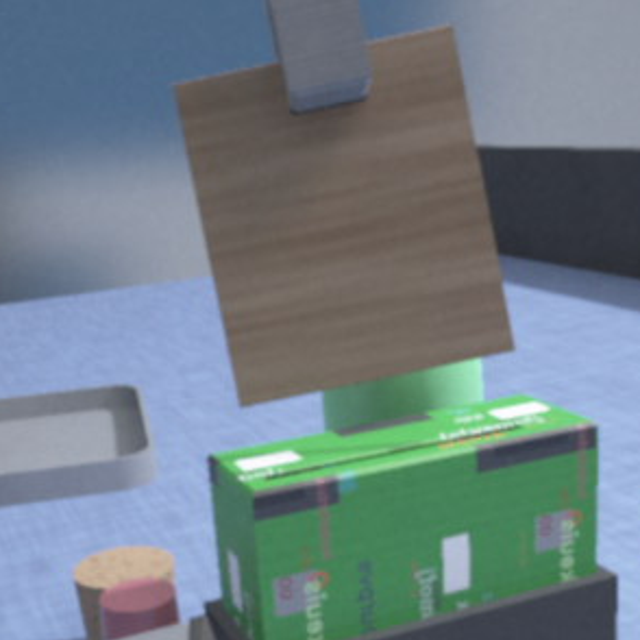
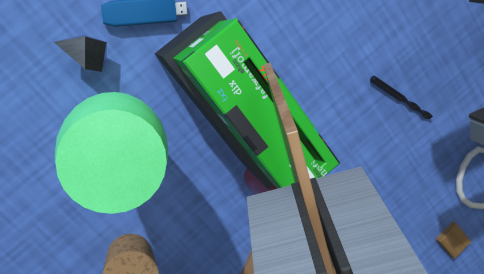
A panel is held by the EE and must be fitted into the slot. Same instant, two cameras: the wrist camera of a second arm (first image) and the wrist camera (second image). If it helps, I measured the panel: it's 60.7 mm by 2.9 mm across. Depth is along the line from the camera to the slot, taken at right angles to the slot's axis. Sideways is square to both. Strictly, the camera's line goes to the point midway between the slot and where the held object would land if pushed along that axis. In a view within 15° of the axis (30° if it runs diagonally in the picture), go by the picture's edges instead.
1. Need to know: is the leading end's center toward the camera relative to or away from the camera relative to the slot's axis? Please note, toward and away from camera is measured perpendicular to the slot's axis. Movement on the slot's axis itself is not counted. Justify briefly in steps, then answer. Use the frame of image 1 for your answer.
Image 1: leading end at (376, 379), slot at (396, 450)
Image 2: leading end at (285, 132), slot at (286, 114)
Let g be the gap along the axis, d the offset away from image 1's camera, and s the offset to the right in image 1
s ≈ -3.6 mm
In image 1 it looks 15.4 mm out along the axis: 0.95 g + 0.32 d = 15.4
In image 2 it looks 2.4 mm out along the axis: 0.38 g - 0.75 d - 0.55 s = 2.4
Solving: g = 14.0 mm, d = 6.5 mm
Answer: away

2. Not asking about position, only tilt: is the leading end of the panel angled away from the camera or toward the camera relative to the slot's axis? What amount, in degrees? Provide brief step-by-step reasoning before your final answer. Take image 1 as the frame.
If it were straight, the panel would be seen about 75° from end-on
It's seen about 89° from end-on
Its rear end leans 89 - 75 = 14° away from the camera, so its leading end points toward the camera
Answer: 14 deg toward

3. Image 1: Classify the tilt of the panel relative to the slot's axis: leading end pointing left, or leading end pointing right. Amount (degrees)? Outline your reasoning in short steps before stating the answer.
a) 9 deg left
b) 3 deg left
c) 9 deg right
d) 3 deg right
Leading end at (376, 379)
50 mm back along its center line: (330, 151)
If it were straight, that would be at (365, 140)
The difference has a component of 36.2 px left
At about 4.81 px/mm, that's 36.2 / 4.81 = 7.5 mm
Its rear end leans asin(7.5 / 50) = 9° that way, so its leading end points right
Answer: c

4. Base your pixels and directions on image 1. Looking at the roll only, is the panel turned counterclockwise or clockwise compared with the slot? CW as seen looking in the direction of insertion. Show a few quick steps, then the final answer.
Across its leading end, its midline runs from (240, 408) to (514, 351)
Matched to the slot, that would run from (246, 407) to (496, 354)
So it's rolled about 20° clockwise
Answer: clockwise
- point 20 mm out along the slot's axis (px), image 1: (392, 359)
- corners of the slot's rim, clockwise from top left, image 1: (261, 474), (514, 423), (522, 427), (267, 479)
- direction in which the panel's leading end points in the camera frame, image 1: [0.20, 0.98, 0.06]
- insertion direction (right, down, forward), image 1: [0.08, 0.95, 0.31]
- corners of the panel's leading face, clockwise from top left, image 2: (263, 64), (270, 62), (304, 192), (298, 193)
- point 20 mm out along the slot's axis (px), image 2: (303, 122)
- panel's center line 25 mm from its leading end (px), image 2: (293, 158)
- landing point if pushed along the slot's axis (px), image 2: (274, 126)
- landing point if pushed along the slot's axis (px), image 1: (379, 441)

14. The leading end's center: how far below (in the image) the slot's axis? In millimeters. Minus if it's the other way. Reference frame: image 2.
+6.9

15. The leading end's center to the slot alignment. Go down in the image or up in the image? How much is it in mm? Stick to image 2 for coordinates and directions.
6.9 mm up
